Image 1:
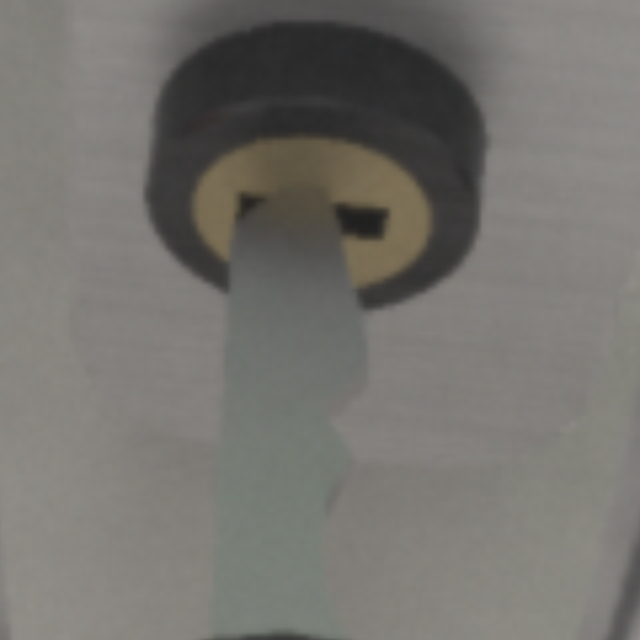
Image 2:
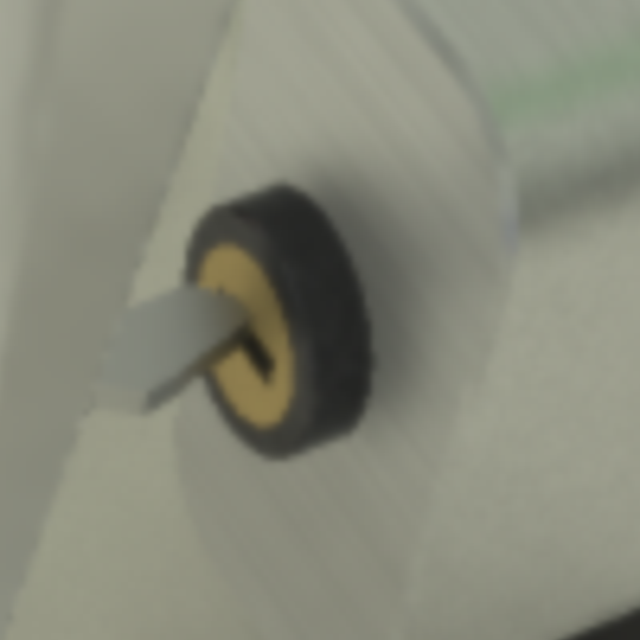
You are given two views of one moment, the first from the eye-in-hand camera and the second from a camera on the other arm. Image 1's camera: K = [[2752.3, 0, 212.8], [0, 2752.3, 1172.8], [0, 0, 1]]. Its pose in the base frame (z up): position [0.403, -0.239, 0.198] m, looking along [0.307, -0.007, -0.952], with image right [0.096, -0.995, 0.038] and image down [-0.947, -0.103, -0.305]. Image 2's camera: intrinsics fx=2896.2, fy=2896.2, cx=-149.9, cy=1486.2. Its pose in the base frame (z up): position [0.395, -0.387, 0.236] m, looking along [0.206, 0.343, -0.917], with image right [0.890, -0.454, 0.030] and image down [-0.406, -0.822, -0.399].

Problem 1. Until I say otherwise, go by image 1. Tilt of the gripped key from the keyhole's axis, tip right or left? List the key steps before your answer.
Tip at [304, 200]
20 mm back along its center line: [292, 485]
If it were straight, that would be at [275, 483]
The difference has a component of 16.8 px right
At about 16.91 px/mm, that's 16.8 / 16.91 = 1.0 mm
Its back end leans asin(1.0 / 20) = 3° that way, so its tip points left
Answer: left
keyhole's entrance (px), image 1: [311, 216]
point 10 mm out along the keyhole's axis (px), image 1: [297, 354]
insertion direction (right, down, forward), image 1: [0.10, -0.95, 0.31]
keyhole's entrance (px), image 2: [244, 336]
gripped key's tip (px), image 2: [242, 317]
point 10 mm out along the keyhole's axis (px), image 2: [140, 376]
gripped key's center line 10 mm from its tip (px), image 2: [140, 360]
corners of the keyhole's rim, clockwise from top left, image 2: [219, 283], [276, 360], [270, 390], [214, 313]
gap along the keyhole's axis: 0.2 mm
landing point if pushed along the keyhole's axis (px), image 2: [244, 316]
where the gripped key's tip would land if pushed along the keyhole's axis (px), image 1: [304, 197]
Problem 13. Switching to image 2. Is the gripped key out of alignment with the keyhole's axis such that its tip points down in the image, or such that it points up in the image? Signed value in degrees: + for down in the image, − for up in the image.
-2
